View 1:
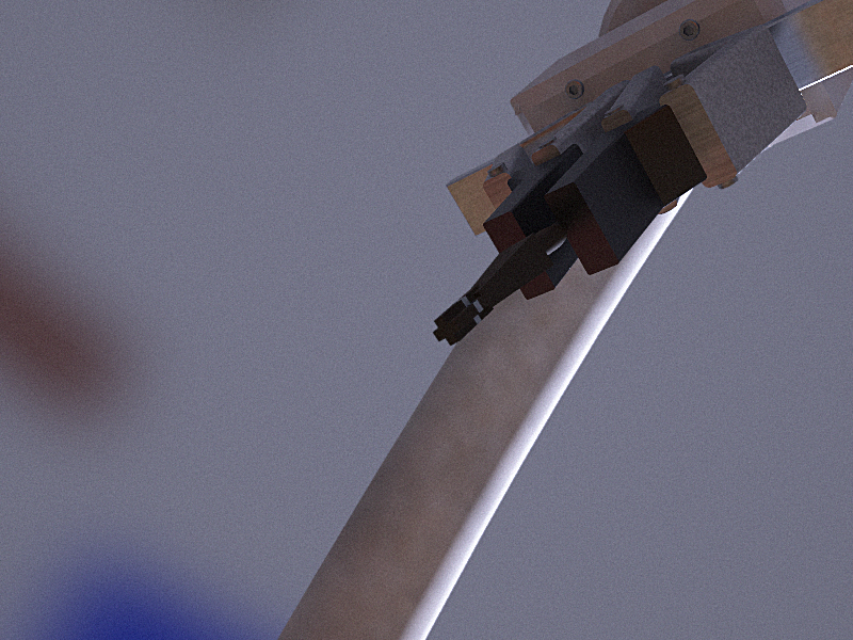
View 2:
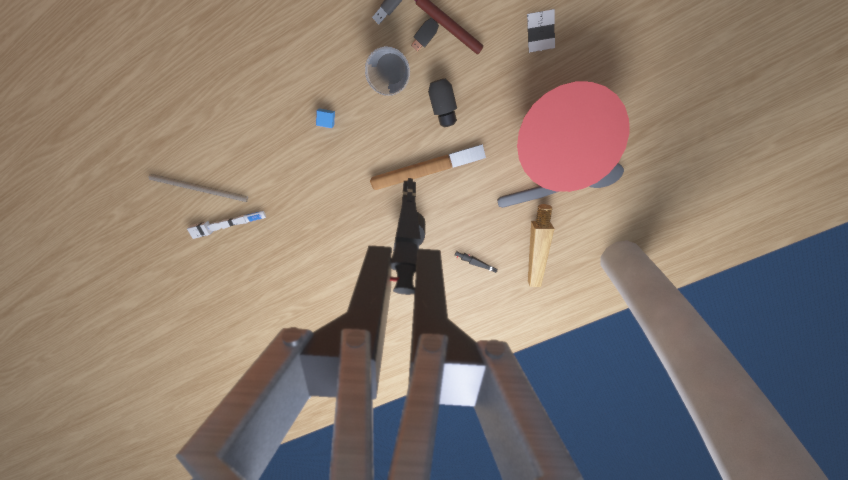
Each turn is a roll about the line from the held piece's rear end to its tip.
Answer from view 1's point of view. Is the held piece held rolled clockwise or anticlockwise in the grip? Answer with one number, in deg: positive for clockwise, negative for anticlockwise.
-6

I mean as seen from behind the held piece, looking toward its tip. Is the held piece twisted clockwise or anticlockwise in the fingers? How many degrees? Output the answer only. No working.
clockwise, 6°

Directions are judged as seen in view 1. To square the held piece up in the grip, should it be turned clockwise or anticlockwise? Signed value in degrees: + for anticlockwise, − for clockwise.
-6

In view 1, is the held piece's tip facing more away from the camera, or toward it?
toward
